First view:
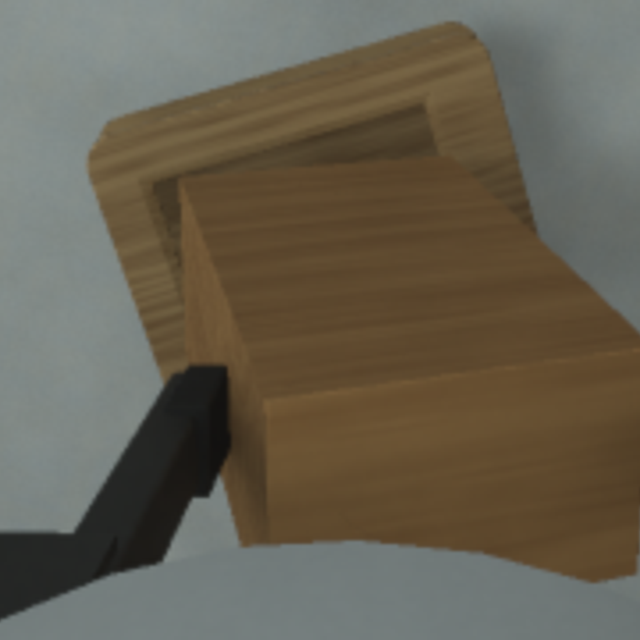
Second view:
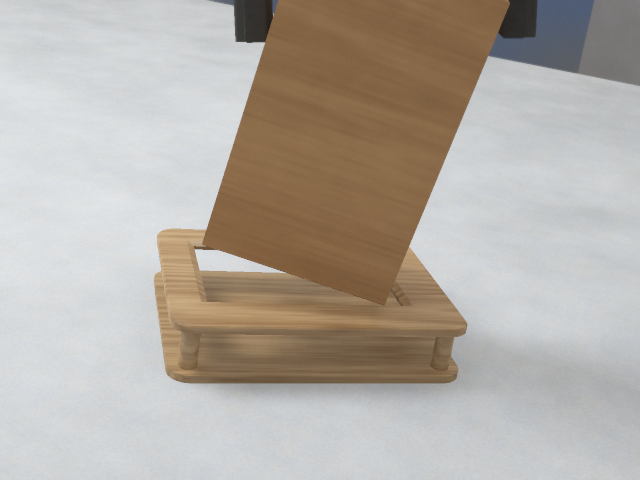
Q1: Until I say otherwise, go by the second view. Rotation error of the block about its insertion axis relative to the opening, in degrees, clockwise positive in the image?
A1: +16

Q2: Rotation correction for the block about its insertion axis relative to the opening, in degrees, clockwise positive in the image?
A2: -16

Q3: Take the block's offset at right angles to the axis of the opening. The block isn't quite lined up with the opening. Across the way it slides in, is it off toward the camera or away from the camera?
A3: toward

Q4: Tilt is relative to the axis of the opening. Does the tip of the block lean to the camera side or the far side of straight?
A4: It leans to the far side, by 3°.

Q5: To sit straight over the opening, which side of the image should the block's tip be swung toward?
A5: Right

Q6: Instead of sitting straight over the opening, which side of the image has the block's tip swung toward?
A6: Left
